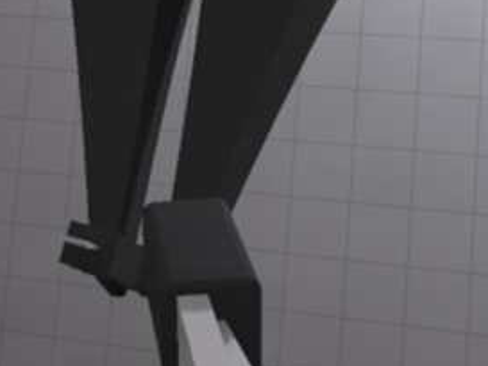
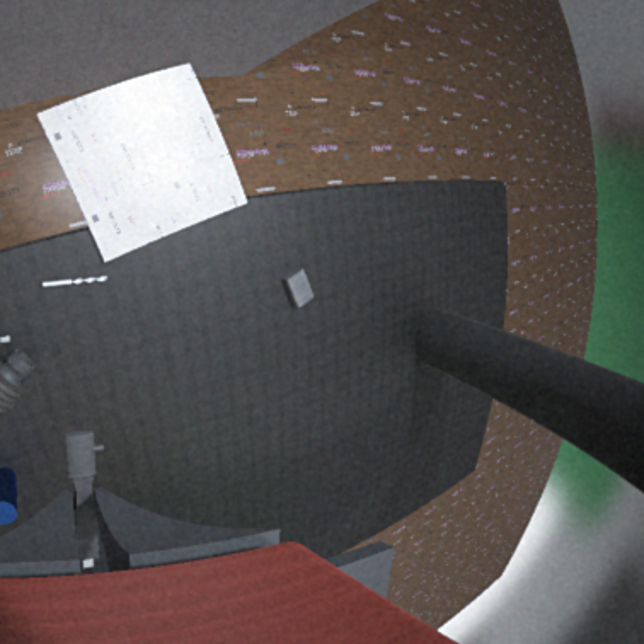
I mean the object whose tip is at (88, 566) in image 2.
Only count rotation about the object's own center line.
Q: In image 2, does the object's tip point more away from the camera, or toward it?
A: away
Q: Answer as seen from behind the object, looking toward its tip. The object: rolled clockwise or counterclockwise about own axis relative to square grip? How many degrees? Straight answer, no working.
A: counterclockwise, 10°
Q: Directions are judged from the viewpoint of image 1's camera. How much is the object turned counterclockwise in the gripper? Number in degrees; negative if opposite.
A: -10
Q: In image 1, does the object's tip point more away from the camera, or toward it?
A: toward
